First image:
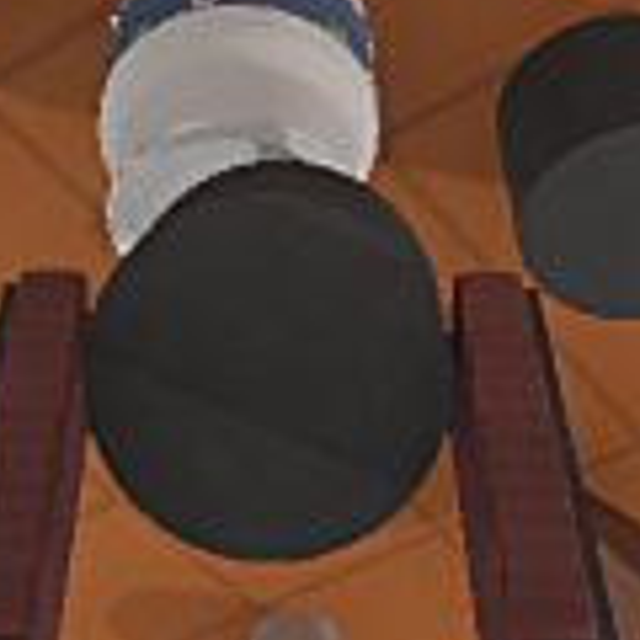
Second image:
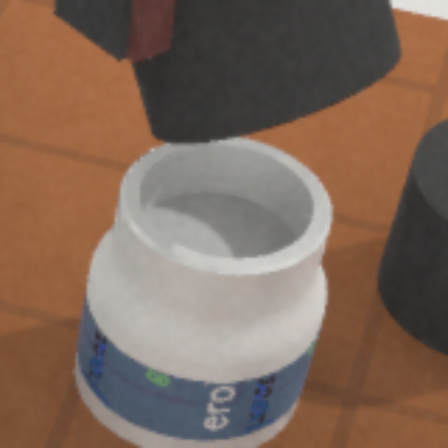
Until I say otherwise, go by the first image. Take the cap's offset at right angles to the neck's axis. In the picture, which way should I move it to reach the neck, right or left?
left
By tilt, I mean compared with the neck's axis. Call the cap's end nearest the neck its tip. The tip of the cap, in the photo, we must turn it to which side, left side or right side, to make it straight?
left
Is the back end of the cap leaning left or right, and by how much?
Left, 4°
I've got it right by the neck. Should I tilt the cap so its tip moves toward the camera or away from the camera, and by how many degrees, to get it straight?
Tip toward the camera, 33°
